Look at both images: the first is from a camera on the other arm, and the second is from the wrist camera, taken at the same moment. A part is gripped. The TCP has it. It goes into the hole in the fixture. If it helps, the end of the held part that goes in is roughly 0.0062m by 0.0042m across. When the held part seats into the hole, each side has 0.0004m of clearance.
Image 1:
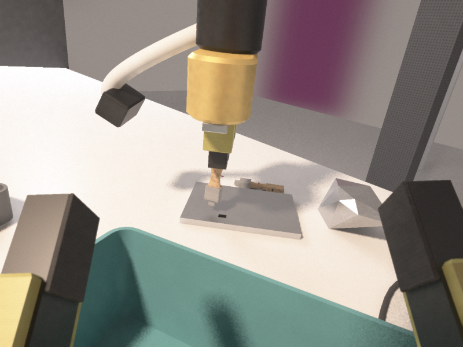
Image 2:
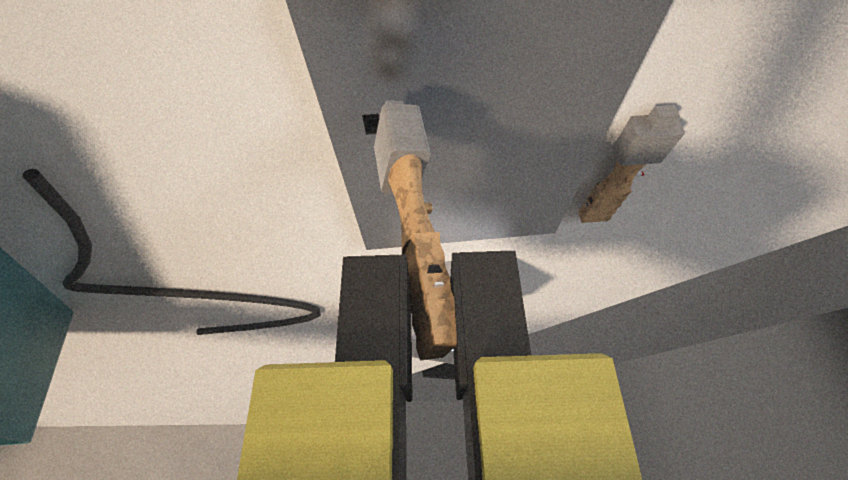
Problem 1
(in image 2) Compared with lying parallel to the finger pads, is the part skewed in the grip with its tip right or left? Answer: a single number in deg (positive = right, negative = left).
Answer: -9
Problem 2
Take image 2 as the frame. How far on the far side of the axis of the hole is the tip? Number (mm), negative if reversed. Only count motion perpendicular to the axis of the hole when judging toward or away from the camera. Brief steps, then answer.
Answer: Image 2: tip at (392, 110), hole at (374, 124)
Image 1: tip at (211, 205), hole at (222, 216)
Let g be the gap along the axis, d the offset away from image 2's camera, and s the offset to the right in image 2
s ≈ 4.8 mm
In image 2 it looks -3.3 mm out along the axis: 0.71 g + 0.7 d - 0.02 s = -3.3
In image 1 it looks -11.0 mm across the axis (right is positive): 0.99 d + 0.12 s = -11.0
Solving: g = 7.0 mm, d = -11.7 mm
Answer: -11.7
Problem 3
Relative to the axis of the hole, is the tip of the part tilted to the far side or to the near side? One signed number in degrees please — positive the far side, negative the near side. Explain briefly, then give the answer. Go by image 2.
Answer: Tip at (392, 110)
50 mm back along its center line: (430, 305)
If it were straight, that would be at (405, 306)
The difference has a component of 1.4 px to the far side
At about 1.88 px/mm, that's 1.4 / 1.88 = 0.7 mm
Its back end leans asin(0.7 / 50) = 1° that way, so its tip points to the near side
Answer: -1
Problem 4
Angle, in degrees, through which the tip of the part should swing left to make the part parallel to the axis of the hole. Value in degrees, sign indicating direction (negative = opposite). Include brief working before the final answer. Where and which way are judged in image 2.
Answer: Tip at (392, 110)
50 mm back along its center line: (430, 305)
If it were straight, that would be at (405, 306)
The difference has a component of 25.3 px right
At about 5.39 px/mm, that's 25.3 / 5.39 = 4.7 mm
Its back end leans asin(4.7 / 50) = 5° that way, so its tip points left
Answer: -5
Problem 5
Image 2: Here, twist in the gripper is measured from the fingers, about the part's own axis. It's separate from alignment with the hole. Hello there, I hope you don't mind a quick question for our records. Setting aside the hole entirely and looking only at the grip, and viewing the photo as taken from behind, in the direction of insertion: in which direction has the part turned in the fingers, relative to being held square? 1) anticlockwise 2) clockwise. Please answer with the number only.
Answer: 2
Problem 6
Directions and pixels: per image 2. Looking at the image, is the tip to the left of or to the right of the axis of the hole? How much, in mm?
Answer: Right, 4.8 mm
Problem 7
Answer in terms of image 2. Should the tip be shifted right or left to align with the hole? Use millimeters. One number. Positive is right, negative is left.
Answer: -4.8
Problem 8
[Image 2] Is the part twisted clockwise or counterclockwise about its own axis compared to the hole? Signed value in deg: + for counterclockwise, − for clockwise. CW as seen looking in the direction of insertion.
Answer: -15
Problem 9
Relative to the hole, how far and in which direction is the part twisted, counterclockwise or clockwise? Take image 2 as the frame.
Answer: It's twisted 15° clockwise.
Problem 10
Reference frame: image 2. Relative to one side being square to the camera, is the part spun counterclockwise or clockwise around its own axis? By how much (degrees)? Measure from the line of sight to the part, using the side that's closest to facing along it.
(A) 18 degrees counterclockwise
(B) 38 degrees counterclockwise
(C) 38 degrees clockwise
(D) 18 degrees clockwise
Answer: D
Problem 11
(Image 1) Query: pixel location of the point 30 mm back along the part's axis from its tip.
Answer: (215, 175)
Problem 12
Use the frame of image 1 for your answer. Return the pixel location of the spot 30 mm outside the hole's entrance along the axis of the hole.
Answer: (225, 187)
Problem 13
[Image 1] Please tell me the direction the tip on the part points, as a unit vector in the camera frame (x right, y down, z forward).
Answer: [-0.14, 0.94, 0.31]
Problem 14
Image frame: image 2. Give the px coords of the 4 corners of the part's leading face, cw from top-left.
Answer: (385, 99), (403, 100), (398, 119), (381, 119)
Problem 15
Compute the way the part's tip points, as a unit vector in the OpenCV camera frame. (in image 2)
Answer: [-0.18, -0.87, 0.46]
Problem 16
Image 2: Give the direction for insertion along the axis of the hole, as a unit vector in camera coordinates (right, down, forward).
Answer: [-0.09, -0.87, 0.48]
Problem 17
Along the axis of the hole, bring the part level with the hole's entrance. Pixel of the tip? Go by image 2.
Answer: (390, 89)
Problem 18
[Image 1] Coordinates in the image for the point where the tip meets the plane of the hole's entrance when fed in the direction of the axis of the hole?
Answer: (211, 211)
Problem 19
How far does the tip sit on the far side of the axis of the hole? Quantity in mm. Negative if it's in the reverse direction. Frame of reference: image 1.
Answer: 6.4
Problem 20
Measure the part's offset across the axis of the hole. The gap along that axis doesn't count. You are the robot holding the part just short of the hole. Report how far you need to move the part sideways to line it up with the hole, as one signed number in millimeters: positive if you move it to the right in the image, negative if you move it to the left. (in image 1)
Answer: +10.9 mm
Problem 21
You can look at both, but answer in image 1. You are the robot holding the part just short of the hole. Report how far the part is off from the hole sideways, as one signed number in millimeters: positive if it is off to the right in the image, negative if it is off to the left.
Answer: -10.9 mm
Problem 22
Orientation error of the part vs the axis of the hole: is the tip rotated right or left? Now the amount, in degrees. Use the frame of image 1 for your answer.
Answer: Left, 2 degrees
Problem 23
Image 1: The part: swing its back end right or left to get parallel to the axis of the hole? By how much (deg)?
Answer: Left, 2 degrees
